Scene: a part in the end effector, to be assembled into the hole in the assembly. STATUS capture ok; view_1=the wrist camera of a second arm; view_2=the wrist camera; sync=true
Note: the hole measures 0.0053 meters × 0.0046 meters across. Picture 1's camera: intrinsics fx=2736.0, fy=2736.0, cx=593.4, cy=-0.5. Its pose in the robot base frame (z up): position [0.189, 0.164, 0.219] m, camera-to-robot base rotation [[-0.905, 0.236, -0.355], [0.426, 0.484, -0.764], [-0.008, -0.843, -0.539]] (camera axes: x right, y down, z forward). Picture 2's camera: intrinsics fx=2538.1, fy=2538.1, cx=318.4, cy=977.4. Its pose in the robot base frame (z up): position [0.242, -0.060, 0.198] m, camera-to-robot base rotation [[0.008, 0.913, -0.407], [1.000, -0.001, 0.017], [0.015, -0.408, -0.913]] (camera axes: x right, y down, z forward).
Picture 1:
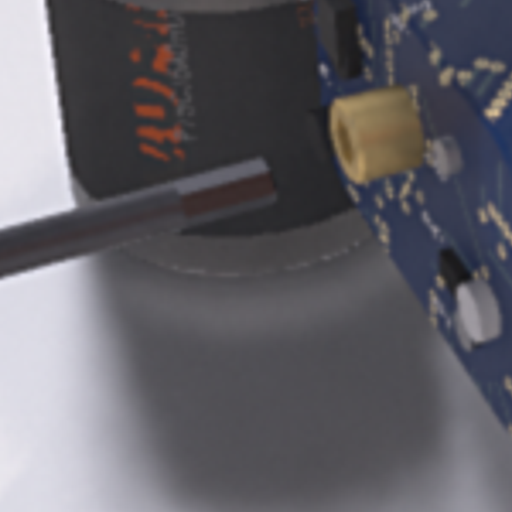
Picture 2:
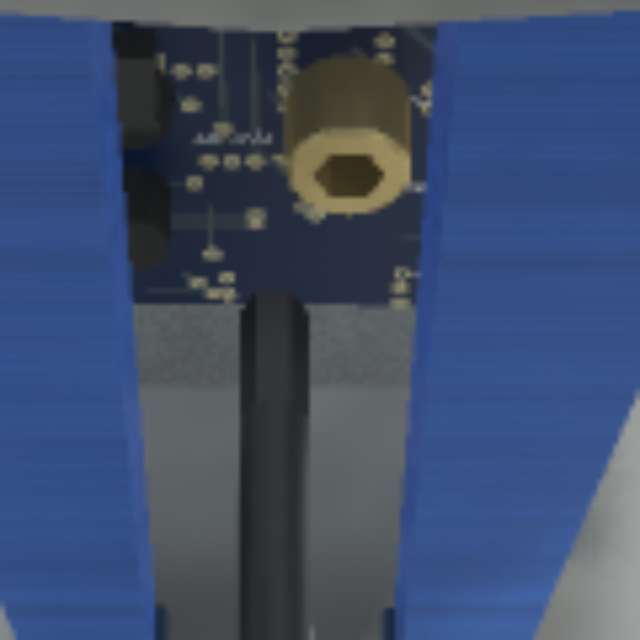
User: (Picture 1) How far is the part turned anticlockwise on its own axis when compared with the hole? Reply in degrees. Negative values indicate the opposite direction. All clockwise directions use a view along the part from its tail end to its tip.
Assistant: 0.0
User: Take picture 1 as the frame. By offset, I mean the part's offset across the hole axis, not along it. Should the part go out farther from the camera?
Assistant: No
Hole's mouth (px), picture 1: [344, 142]
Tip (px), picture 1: [269, 180]
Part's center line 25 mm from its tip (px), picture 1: [36, 244]
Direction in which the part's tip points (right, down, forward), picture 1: [0.90, -0.24, 0.36]
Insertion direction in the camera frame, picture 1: [0.90, -0.24, 0.36]
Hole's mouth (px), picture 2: [349, 175]
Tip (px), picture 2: [273, 307]
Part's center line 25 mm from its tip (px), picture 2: [274, 601]
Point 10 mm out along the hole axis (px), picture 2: [350, 288]
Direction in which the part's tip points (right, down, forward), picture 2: [-0.01, -0.91, 0.41]
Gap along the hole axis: 7 mm
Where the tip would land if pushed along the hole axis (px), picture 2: [273, 234]
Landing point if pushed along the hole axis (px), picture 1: [329, 163]
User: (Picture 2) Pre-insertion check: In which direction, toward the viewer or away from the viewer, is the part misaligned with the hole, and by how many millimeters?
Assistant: Away from the viewer, 6 mm
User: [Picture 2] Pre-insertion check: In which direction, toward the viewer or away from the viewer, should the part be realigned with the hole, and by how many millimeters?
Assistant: Toward the viewer, 6 mm
